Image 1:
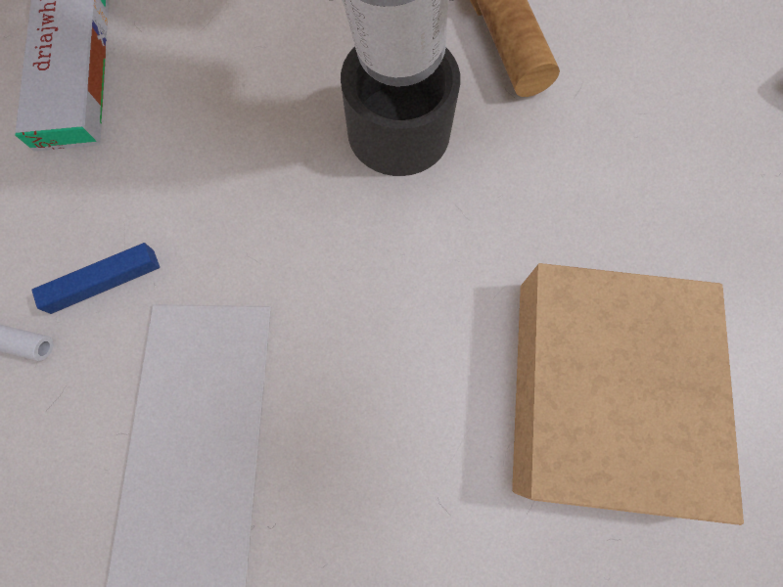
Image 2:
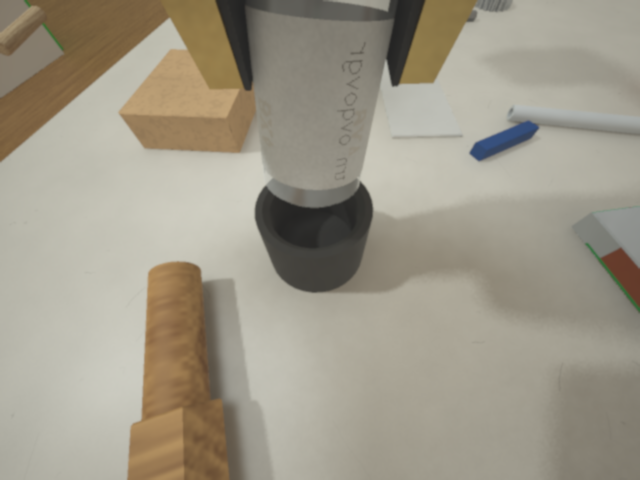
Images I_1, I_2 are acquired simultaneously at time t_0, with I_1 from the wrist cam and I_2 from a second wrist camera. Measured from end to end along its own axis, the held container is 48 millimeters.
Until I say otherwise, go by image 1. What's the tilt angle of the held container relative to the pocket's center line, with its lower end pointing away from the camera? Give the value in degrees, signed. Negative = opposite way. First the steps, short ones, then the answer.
If it were straight, the held container would be seen about 43° from end-on
It's seen about 32° from end-on
Its top leans 43 - 32 = 11° closer to the camera, so its lower end points farther from the camera
=> 11
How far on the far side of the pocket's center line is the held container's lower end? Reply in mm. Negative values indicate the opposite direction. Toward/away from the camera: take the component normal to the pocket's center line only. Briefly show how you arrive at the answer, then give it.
Image 1: lower end at (401, 47), pocket at (400, 77)
Image 2: lower end at (311, 181), pocket at (313, 205)
Let g be the gap along the axis, d the offset away from image 1's camera, and s the offset to the right in image 1
s ≈ 0.0 mm
In image 1 it looks 8.4 mm out along the axis: 0.65 g + 0.76 d = 8.4
In image 2 it looks 7.0 mm out along the axis: 0.63 g - 0.78 d + 0.06 s = 7.0
Solving: g = 12.0 mm, d = 0.8 mm
=> 0.8
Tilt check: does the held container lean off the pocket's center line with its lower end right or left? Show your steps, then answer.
Lower end at (401, 47)
10 mm back along its center line: (399, 27)
If it were straight, that would be at (402, 21)
The difference has a component of 3.0 px left
At about 3.48 px/mm, that's 3.0 / 3.48 = 0.9 mm
Its top leans asin(0.9 / 10) = 5° that way, so its lower end points right
=> right
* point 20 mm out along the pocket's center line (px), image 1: (402, 28)
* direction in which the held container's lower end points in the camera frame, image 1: [0.08, 0.11, 0.99]
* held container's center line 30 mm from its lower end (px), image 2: (318, 60)
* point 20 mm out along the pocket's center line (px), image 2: (310, 158)
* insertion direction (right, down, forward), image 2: [0.02, 0.52, 0.85]
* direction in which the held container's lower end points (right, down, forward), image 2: [-0.07, 0.68, 0.73]
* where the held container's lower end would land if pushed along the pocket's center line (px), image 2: (313, 207)
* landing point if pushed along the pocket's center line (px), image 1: (400, 75)
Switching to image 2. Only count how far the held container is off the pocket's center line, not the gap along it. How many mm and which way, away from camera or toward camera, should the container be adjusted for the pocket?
0.7 mm away from the camera.
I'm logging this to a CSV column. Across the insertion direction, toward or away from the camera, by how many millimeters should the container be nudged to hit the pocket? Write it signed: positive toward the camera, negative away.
-0.7
